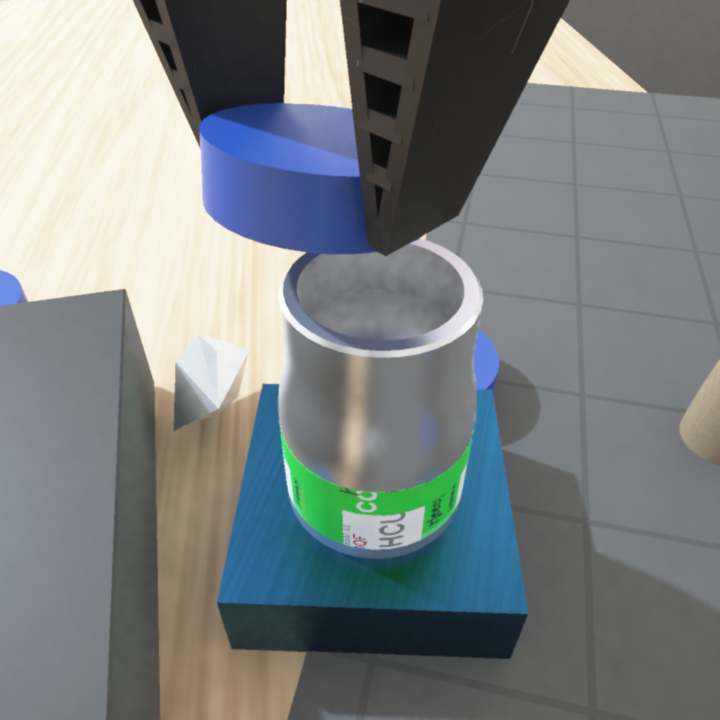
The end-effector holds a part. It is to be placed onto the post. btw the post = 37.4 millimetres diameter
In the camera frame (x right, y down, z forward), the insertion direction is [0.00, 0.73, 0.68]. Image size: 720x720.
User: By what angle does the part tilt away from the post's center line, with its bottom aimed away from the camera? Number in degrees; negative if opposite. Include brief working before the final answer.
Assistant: If it were straight, the part would be seen about 61° from end-on
It's seen about 69° from end-on
Its back end leans 69 - 61 = 8° further from the camera, so its bottom points nearer to the camera
Answer: -8

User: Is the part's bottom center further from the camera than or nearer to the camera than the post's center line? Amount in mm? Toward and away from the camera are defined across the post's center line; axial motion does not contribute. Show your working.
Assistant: Bottom at (320, 204), post at (380, 285)
Gap along the axis ≈ 10.7 mm
Pushed straight on, it lands at (322, 254)
Its miss has a component of 31.7 px further from the camera
Scale that way ≈ 3.06 px/mm
Offset = 31.7 / 3.06 = 10.4 mm
Answer: 10.4 mm further

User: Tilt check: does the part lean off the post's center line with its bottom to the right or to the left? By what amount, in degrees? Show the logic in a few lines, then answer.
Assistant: Bottom at (320, 204)
10 mm back along its center line: (324, 150)
If it were straight, that would be at (317, 153)
The difference has a component of 5.9 px to the right
At about 5.76 px/mm, that's 5.9 / 5.76 = 1.0 mm
Its back end leans asin(1.0 / 10) = 6° that way, so its bottom points to the left
Answer: 6° left
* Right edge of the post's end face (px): (478, 284)
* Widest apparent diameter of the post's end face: 197 px
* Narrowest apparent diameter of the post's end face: 117 px
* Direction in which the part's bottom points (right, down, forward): [-0.10, 0.82, 0.56]
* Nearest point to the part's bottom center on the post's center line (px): (382, 235)
